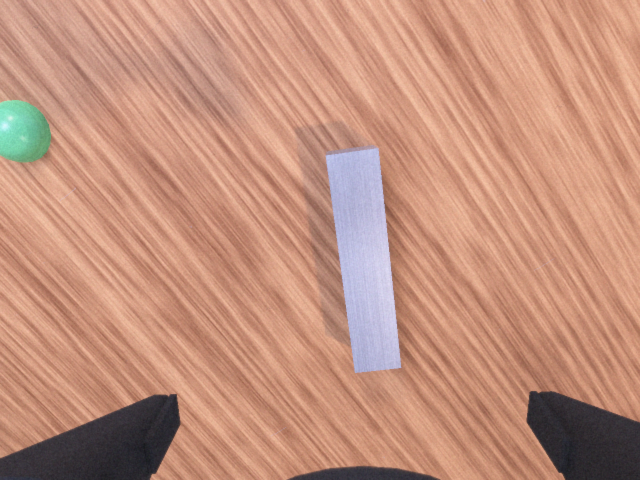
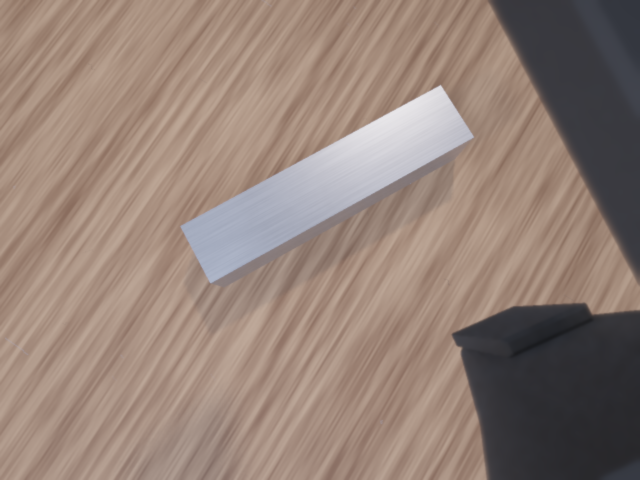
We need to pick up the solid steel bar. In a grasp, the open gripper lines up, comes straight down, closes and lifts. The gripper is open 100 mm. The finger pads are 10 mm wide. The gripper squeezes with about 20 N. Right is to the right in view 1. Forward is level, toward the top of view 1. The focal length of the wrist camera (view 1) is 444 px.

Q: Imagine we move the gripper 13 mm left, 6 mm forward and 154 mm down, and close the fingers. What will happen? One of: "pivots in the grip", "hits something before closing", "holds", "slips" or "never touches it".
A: pivots in the grip
